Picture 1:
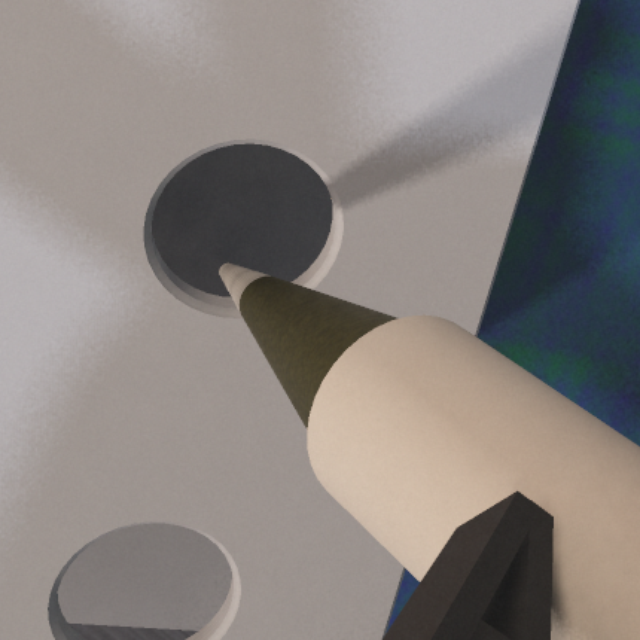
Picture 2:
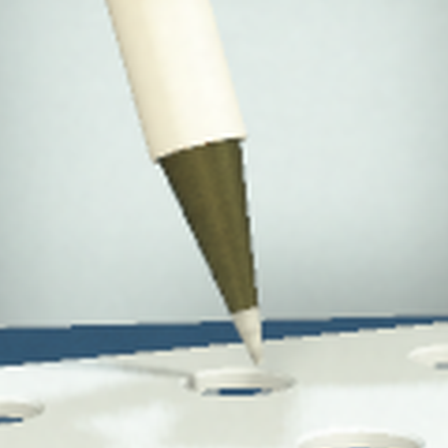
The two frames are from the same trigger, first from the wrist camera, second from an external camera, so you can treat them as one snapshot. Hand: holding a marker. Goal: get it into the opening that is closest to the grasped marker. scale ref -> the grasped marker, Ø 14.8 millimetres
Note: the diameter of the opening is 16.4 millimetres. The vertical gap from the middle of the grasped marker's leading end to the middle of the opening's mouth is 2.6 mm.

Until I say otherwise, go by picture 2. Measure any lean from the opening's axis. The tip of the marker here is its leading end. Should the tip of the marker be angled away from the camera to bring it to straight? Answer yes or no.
yes
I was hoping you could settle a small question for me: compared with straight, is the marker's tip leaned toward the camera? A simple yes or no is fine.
Yes
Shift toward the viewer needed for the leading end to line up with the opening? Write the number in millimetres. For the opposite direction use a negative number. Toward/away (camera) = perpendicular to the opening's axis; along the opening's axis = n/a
+0.3
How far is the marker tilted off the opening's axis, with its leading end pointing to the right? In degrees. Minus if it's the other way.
+15
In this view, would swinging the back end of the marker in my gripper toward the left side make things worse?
Yes
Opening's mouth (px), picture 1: (245, 230)
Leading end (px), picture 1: (227, 270)
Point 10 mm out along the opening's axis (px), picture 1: (252, 276)
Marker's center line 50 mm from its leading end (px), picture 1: (531, 517)
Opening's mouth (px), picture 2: (238, 381)
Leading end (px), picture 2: (259, 363)
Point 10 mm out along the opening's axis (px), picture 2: (236, 316)
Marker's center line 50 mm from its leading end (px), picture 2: (167, 36)
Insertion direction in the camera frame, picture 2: [-0.02, 0.95, 0.32]
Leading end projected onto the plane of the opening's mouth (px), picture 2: (259, 380)
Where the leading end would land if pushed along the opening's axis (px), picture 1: (225, 258)
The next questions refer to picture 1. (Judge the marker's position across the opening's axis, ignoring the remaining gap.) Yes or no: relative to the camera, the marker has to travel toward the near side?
Yes
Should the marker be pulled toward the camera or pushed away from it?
pulled
